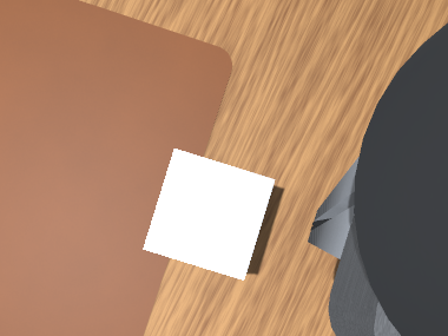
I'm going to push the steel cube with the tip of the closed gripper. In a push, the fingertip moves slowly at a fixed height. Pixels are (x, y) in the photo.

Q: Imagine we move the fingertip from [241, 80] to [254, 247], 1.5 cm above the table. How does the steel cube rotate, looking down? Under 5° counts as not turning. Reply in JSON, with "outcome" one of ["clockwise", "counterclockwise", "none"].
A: {"outcome": "clockwise"}
